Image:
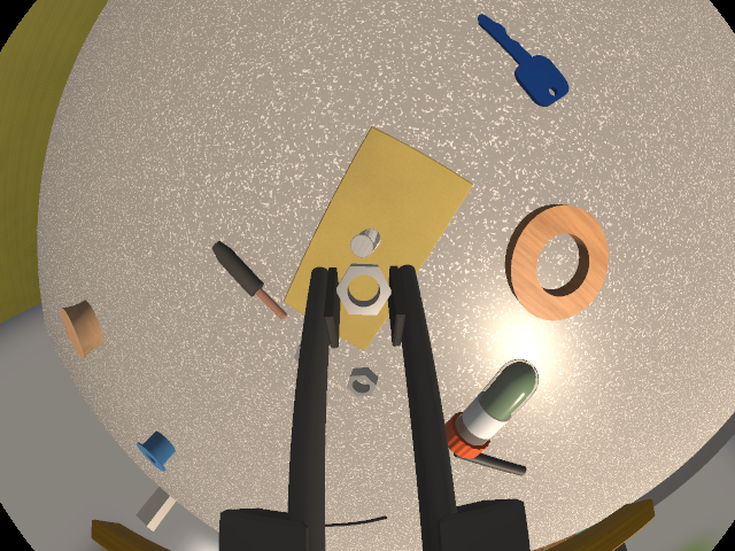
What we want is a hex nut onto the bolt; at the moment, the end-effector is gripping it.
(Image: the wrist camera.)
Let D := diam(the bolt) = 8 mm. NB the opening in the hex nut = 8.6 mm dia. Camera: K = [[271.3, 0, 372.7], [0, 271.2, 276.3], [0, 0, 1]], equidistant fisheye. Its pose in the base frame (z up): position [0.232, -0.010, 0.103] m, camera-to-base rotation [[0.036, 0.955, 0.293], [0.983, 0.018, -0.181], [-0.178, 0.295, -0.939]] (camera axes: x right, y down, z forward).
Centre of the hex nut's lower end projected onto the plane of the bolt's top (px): (372, 273)
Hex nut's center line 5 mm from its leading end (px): (363, 289)
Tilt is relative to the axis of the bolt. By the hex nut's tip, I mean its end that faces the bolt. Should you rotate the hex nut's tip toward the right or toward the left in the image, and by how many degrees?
Toward the right, 12.4°
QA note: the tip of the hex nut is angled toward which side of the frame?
Left
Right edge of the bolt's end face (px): (373, 246)
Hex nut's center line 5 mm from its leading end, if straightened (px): (359, 292)
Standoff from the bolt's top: 12.9 mm
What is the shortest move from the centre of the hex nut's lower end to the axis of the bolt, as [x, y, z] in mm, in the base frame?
[-9.1, -3.0, 0.0]
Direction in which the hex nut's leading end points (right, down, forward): [-0.04, -0.15, 0.99]
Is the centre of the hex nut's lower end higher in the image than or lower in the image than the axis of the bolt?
Lower
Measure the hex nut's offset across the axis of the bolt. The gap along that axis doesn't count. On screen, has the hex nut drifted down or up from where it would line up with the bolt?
Down
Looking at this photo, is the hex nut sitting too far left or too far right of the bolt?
It's sitting too far right.
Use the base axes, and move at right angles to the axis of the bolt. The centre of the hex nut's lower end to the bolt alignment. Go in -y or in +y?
-y
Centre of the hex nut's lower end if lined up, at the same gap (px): (351, 254)
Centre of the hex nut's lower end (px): (363, 286)
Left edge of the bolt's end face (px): (350, 245)
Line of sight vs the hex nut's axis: 10.5 deg
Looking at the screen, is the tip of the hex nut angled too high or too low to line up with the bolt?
Too low
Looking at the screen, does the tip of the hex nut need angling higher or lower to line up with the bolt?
Higher
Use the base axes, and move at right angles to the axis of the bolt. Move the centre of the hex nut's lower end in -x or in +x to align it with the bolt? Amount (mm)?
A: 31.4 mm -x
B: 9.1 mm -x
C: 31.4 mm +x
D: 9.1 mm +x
B
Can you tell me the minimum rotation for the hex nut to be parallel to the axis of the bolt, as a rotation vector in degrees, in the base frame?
[13, 8, 0]
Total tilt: 15.3 deg
